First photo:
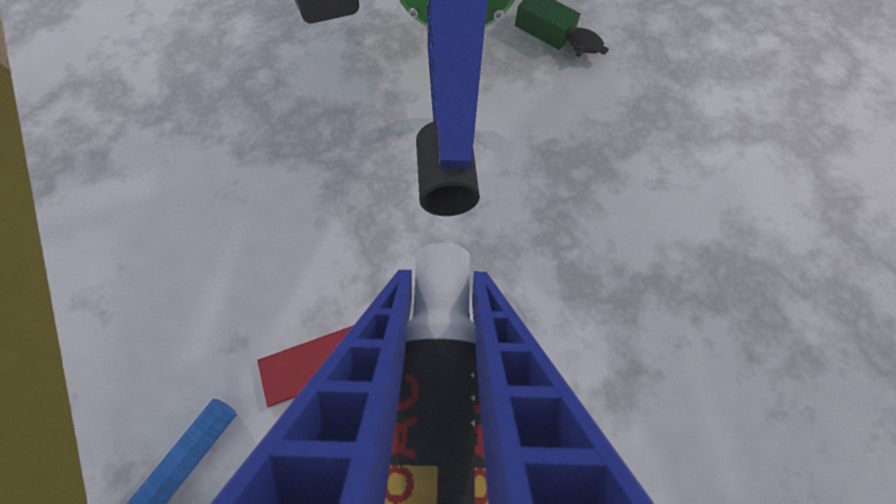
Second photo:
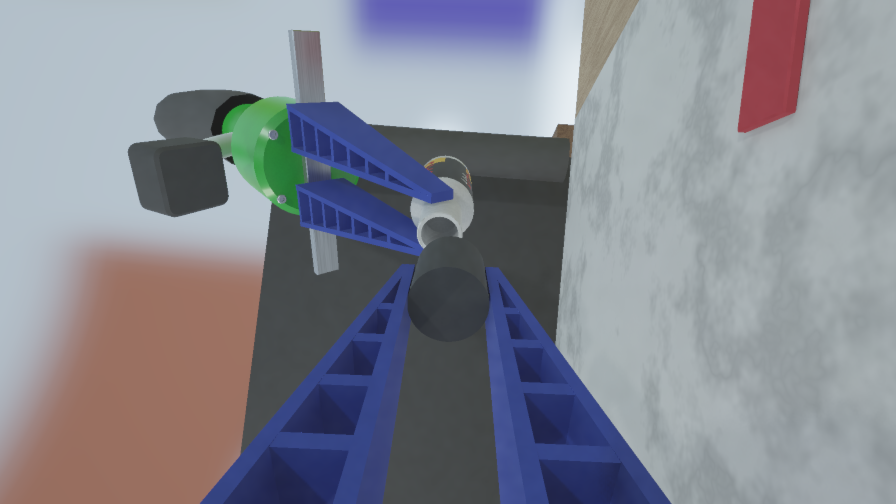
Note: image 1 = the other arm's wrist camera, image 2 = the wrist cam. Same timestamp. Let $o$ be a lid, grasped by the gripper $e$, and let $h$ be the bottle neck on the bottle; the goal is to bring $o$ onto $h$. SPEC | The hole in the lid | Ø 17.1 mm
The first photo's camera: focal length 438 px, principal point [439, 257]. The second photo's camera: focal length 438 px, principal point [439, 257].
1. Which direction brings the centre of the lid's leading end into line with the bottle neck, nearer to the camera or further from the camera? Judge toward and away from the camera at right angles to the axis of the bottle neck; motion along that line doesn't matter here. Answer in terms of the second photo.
nearer
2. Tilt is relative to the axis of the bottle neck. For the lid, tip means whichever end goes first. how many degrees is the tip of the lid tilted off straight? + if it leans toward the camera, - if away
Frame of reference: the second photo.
-5°
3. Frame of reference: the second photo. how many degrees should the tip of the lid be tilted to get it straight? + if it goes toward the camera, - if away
+5°
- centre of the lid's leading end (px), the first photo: [449, 200]
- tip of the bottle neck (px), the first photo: [442, 255]
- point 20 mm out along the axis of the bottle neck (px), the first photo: [444, 199]
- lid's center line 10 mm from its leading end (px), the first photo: [447, 176]
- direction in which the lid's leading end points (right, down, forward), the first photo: [0.07, 0.89, -0.44]
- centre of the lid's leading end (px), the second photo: [450, 268]
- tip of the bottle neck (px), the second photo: [439, 234]
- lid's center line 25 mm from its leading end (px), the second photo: [448, 304]
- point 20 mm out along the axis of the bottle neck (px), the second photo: [437, 259]
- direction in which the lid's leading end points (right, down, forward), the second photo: [0.05, -0.33, 0.94]
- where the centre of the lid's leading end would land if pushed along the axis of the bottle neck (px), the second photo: [451, 239]
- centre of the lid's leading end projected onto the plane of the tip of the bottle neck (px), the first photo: [448, 261]
